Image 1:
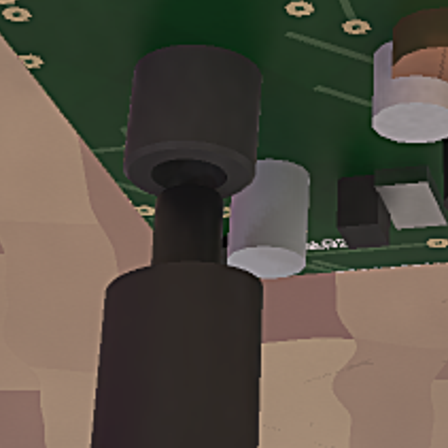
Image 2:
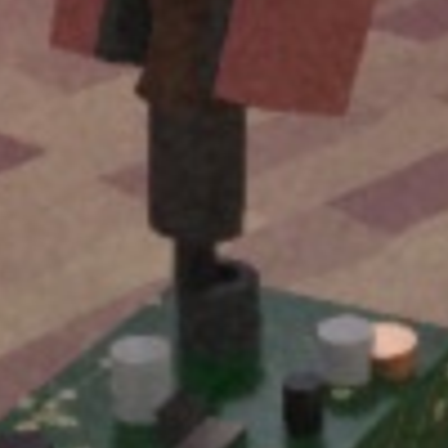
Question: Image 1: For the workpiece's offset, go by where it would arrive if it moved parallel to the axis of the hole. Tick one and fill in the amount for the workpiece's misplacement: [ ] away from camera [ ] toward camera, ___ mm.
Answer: Away from camera, 3.3 mm
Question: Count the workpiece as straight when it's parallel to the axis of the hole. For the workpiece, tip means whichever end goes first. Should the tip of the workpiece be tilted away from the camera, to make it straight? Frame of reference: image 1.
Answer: No
